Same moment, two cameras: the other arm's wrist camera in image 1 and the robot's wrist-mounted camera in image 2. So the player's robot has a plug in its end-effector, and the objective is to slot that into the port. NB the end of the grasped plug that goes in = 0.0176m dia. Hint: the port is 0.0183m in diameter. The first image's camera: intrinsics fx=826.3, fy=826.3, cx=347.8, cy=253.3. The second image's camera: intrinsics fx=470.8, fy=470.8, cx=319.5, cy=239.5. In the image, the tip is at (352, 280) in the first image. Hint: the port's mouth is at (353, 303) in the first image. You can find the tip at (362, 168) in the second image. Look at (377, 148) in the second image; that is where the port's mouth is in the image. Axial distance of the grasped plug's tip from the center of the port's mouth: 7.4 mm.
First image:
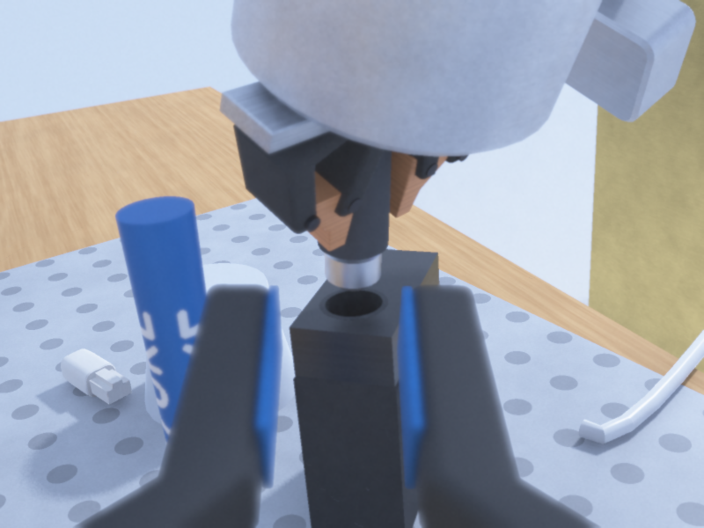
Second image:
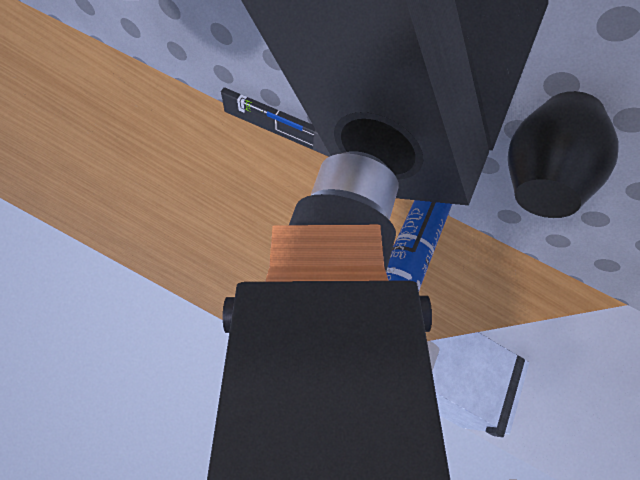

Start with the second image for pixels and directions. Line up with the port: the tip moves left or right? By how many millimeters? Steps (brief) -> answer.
Tip at (362, 168), port at (377, 148)
Gap along the axis ≈ 7.4 mm
Pushed straight in, it lands at (374, 144)
Its miss has a component of 4.1 px left
Scale that way ≈ 4.39 px/mm
Offset = 4.1 / 4.39 = 0.9 mm
Answer: 0.9 mm right
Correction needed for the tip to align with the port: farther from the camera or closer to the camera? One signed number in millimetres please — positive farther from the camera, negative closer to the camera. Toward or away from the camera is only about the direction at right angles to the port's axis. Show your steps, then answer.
The second image: tip at (362, 168), port at (377, 148)
The first image: tip at (352, 280), port at (353, 303)
Let g be the gap along the axis, d the offset away from the second image's camera, and s the offset to the right in the second image
s ≈ -0.9 mm
In the second image it looks 5.4 mm out along the axis: 0.81 g + 0.59 d = 5.4
In the first image it looks 7.2 mm out along the axis: 0.89 g - 0.24 d - 0.39 s = 7.2
Solving: g = 7.4 mm, d = -1.0 mm
Answer: 1.0
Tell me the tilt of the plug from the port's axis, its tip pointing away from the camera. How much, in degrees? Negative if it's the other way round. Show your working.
If it were straight, the plug would be seen about 57° from end-on
It's seen about 57° from end-on
Its back end leans 57 - 57 = 0°
Answer: 0
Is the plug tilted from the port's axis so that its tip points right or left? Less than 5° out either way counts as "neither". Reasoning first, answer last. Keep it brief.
Tip at (362, 168)
10 mm back along its center line: (350, 207)
If it were straight, that would be at (343, 204)
The difference has a component of 6.8 px right
At about 4.7 px/mm, that's 6.8 / 4.7 = 1.4 mm
Its back end leans asin(1.4 / 10) = 8° that way, so its tip points left
Answer: Left
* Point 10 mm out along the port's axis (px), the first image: (351, 274)
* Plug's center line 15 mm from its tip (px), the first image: (353, 238)
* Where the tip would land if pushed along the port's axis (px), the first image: (354, 301)
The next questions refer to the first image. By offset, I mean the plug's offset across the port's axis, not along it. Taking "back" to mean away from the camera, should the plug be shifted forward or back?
forward
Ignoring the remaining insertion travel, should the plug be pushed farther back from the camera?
No.
